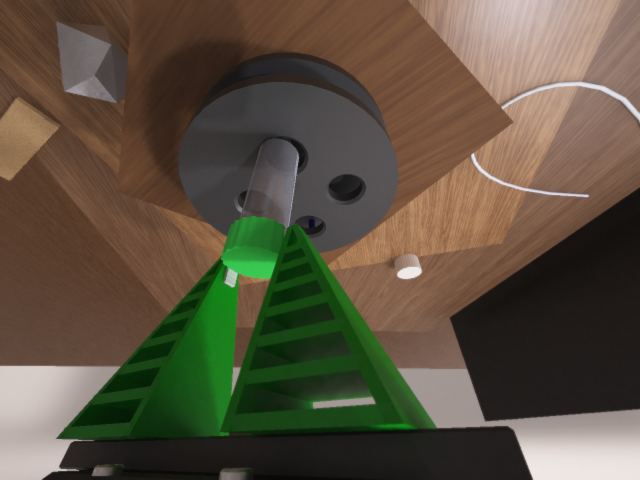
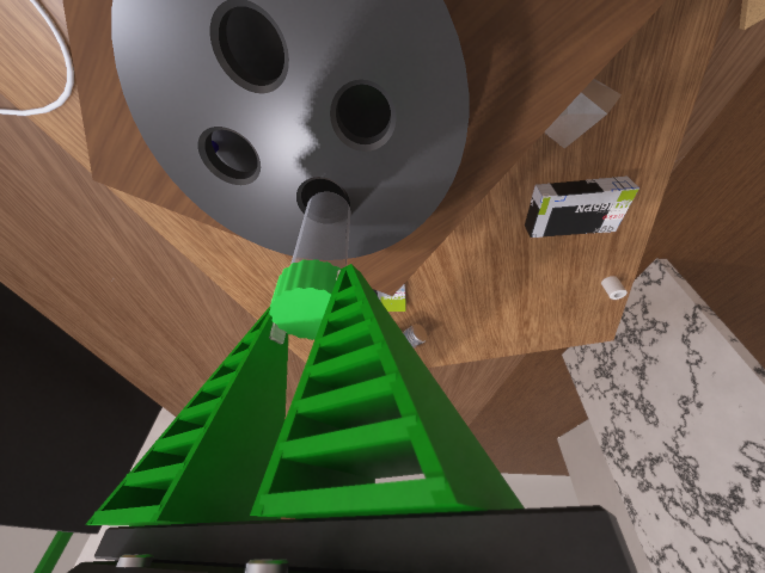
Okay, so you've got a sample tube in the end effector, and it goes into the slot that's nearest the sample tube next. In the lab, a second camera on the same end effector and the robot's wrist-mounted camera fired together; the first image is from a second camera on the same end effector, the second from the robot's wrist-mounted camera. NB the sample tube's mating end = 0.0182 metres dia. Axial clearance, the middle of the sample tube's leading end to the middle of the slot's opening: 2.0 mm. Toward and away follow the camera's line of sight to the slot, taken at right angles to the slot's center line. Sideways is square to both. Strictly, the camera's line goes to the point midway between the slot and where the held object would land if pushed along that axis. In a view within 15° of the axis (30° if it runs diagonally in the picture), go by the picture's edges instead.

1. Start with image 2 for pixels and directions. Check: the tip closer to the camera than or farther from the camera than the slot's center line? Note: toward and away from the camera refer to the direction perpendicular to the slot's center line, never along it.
farther
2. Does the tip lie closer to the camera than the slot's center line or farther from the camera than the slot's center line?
farther
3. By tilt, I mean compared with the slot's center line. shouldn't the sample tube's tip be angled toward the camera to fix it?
yes
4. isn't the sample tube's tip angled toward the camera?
no
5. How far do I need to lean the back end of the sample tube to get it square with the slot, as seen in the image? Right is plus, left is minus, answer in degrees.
-2°
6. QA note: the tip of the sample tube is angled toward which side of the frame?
Left
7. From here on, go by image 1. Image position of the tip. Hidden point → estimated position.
(279,154)
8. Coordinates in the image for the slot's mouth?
(285,157)
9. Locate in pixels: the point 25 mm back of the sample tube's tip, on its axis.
(271,193)
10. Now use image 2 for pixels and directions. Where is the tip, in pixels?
(329,210)
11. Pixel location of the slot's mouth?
(323,201)
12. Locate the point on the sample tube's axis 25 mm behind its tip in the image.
(323,246)
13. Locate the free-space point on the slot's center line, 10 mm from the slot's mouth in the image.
(319,215)
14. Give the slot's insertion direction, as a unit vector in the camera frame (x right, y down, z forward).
[0.03, -0.74, 0.67]
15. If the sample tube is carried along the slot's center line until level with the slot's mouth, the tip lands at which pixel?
(329,208)
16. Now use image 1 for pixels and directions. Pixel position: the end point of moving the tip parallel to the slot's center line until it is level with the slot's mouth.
(279,152)
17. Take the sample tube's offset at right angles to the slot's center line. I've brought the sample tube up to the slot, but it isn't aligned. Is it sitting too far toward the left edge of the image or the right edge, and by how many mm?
The left edge, 2.7 mm
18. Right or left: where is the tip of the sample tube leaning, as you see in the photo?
right
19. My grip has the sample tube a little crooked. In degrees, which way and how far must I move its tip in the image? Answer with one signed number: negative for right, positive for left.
3°
